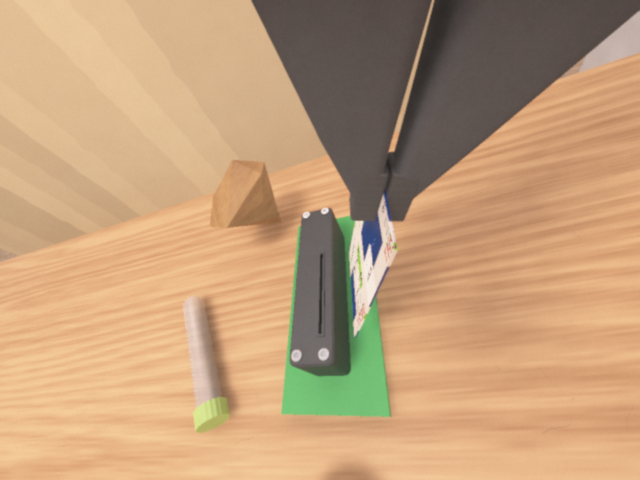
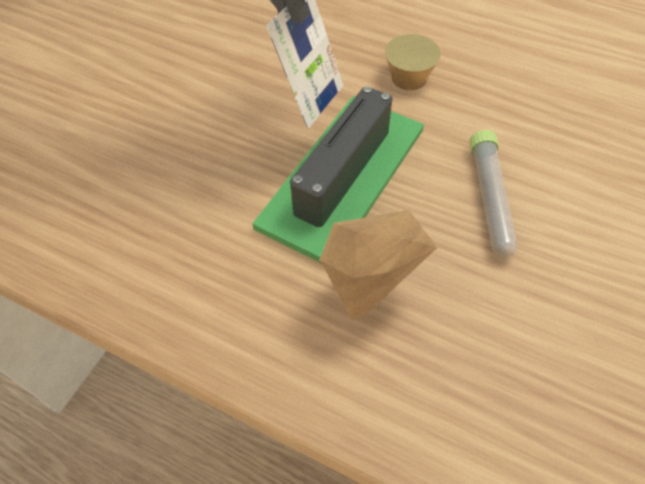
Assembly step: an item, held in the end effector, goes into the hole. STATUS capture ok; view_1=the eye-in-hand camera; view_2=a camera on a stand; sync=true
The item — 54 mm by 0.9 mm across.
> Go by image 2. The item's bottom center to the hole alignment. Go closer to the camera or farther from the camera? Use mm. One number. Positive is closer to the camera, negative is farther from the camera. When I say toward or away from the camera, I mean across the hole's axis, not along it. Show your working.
Image 2: bottom at (326,106), hole at (346,120)
Image 1: bottom at (352,291), hole at (320,289)
Let g be the gap along the axis, d the offset away from image 2's camera, and s the offset to the right in image 2
s ≈ -15.8 mm
In image 2 it looks 10.3 mm out along the axis: 0.7 g + 0.71 d + 0.02 s = 10.3
In image 1 it looks -12.8 mm out along the axis: 0.51 g - 0.85 d + 0.1 s = -12.8
Solving: g = 1.1 mm, d = 13.9 mm
Final answer: +13.9
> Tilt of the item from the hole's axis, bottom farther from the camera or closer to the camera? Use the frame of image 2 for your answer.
closer
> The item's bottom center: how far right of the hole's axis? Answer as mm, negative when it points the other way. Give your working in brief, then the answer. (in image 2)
Bottom at (326,106), hole at (346,120)
Gap along the axis ≈ 1.2 mm
Pushed straight in, it lands at (326,108)
Its miss has a component of 20.5 px left
Scale that way ≈ 1.29 px/mm
Offset = 20.5 / 1.29 = 15.9 mm
Final answer: -15.9
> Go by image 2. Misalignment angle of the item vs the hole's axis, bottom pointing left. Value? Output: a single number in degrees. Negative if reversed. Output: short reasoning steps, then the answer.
Bottom at (326,106)
50 mm back along its center line: (305,50)
If it were straight, that would be at (325,54)
The difference has a component of 20.2 px left
At about 1.4 px/mm, that's 20.2 / 1.4 = 14.4 mm
Its tail end leans asin(14.4 / 50) = 17° that way, so its bottom points right
Final answer: -17
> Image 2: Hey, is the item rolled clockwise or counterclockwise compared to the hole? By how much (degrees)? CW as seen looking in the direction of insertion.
0 degrees
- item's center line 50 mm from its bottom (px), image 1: (364,243)
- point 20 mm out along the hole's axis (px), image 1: (309,275)
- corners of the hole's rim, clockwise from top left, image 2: (362,98), (364,99), (329,144), (327,143)
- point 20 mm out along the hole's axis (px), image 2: (347,101)
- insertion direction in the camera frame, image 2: [0.02, 0.54, 0.84]
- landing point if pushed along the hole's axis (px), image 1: (352,291)
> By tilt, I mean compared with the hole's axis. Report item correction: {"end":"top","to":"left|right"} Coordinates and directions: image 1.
{"end":"top","to":"left"}
